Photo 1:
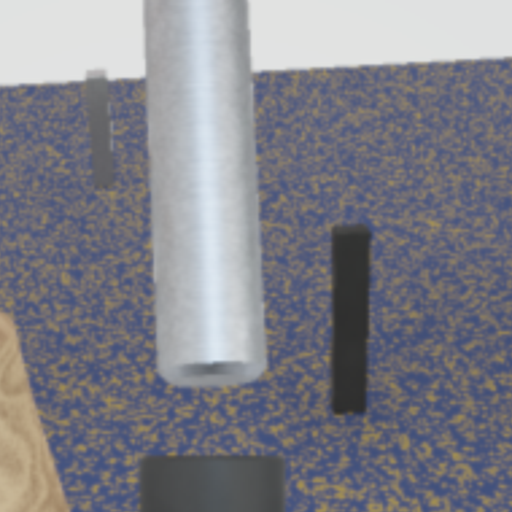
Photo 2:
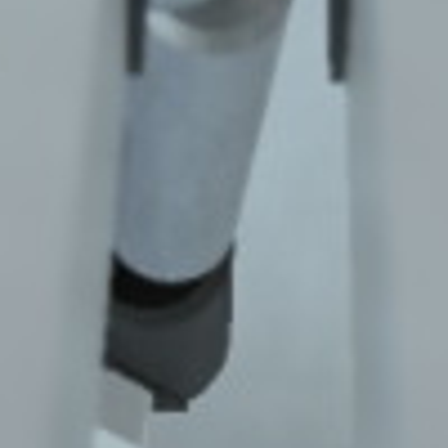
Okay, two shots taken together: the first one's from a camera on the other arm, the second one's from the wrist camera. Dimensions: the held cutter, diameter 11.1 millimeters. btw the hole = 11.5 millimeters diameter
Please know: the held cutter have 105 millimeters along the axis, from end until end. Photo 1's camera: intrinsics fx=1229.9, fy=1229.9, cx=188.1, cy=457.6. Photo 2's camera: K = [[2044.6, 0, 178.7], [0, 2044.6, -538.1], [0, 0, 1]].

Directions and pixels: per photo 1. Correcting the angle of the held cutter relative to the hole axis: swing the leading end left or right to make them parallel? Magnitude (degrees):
3° left
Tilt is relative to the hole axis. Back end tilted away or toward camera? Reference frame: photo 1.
away
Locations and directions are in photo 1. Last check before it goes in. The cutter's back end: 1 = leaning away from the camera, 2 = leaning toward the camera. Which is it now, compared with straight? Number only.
1
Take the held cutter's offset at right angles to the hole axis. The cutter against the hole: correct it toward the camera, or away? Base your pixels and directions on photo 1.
toward the camera
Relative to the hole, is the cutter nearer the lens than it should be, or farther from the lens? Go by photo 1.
Farther
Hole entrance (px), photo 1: (212, 456)
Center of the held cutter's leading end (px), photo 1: (212, 380)
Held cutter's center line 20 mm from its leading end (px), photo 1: (203, 188)
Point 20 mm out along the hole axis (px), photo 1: (211, 256)
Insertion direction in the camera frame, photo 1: [0.00, 1.00, -0.01]
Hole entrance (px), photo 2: (149, 240)
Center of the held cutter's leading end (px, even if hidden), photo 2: (170, 216)
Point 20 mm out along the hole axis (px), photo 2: (143, 162)
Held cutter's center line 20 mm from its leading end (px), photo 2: (185, 125)
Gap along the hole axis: 0.0077 m
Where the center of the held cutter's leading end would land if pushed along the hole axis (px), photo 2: (171, 244)
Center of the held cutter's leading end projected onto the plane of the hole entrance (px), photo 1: (212, 456)
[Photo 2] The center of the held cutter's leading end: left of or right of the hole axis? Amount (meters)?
0.0019 m right
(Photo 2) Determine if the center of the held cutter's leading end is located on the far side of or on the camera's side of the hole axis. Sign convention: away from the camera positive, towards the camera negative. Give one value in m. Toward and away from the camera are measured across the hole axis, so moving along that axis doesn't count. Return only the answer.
-0.0005
